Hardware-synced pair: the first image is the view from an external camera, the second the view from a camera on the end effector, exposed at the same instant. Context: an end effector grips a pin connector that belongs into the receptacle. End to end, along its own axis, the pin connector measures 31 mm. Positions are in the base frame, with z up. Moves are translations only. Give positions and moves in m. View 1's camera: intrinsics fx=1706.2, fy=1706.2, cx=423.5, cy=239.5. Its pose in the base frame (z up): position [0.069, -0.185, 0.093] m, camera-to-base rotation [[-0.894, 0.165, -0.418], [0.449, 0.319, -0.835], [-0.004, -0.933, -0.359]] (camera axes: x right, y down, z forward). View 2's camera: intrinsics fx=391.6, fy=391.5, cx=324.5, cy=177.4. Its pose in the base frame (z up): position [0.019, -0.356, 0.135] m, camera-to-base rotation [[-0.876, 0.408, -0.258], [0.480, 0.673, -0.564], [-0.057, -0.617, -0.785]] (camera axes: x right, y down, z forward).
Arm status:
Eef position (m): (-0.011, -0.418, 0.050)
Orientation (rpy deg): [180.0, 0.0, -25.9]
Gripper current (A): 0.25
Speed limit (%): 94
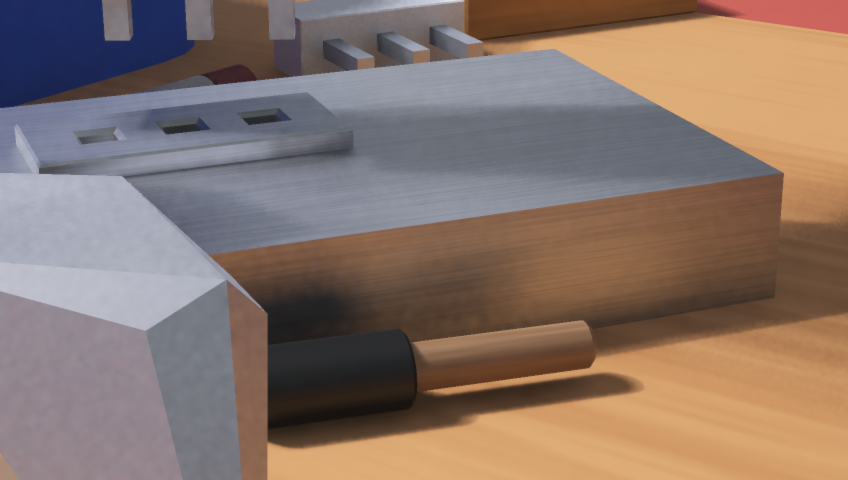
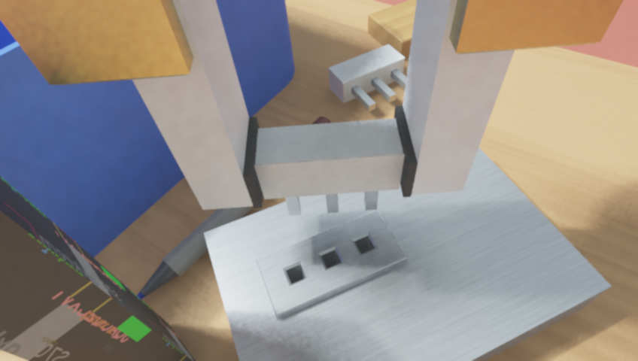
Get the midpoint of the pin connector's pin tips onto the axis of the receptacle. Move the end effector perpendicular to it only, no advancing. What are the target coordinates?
(-0.004, -0.408, 0.050)
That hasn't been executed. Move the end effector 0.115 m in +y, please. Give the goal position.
(-0.011, -0.303, 0.050)
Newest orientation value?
[180.0, 0.0, -25.9]
